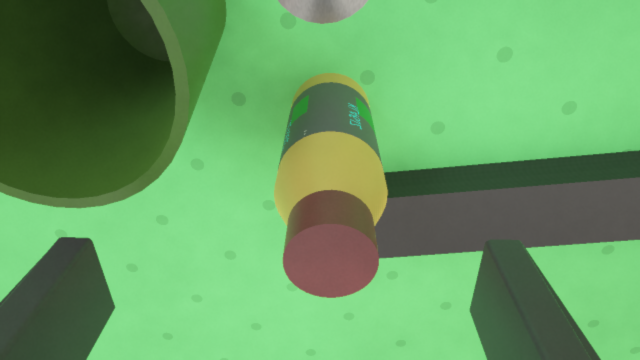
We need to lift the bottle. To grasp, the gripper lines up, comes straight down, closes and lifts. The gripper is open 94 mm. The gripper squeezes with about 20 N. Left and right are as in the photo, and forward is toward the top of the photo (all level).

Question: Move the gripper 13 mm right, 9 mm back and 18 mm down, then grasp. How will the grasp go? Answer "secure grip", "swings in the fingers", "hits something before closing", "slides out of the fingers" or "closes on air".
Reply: secure grip

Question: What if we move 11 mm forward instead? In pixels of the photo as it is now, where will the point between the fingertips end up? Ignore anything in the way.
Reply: [287, 242]

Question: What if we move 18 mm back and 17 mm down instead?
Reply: [295, 280]

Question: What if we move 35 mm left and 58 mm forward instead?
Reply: [92, 38]

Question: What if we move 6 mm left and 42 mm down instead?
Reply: [281, 187]

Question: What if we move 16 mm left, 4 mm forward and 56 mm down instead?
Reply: [257, 157]

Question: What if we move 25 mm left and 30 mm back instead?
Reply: [207, 352]

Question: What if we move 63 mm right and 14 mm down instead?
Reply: [517, 243]
